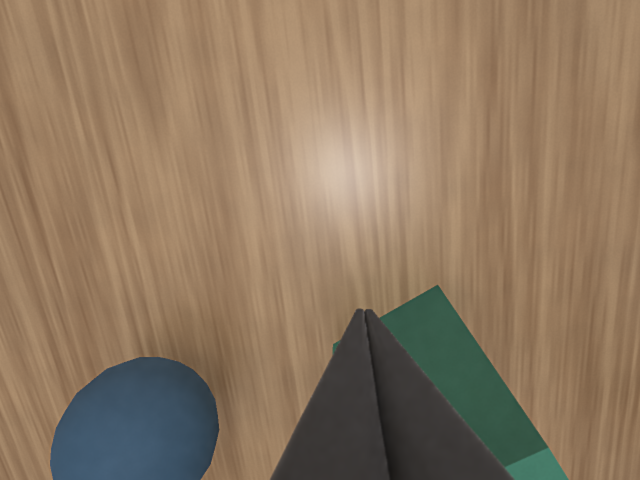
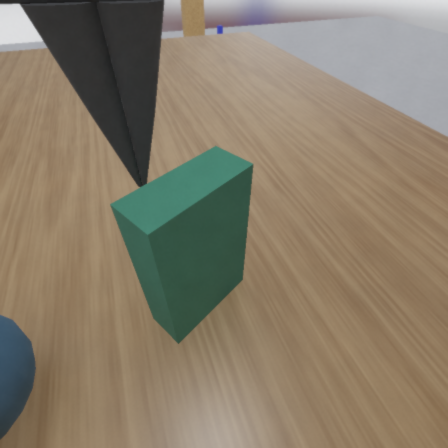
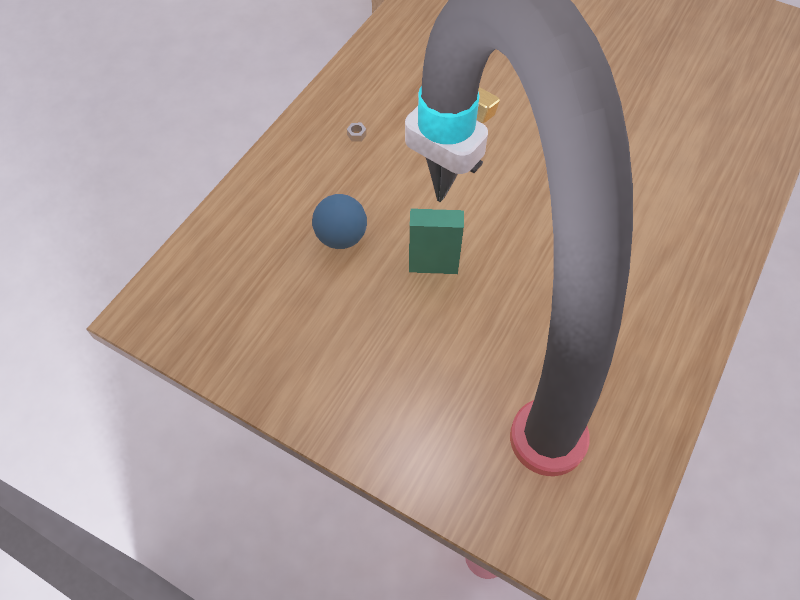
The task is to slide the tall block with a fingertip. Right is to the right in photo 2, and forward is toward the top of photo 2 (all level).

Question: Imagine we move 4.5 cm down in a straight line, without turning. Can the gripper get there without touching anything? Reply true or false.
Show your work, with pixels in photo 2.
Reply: Path of the gripper's tip: [142, 183] to [154, 230]
Height above the table: 7.5 cm to 3.0 cm
Nothing is in the way.
Answer: true
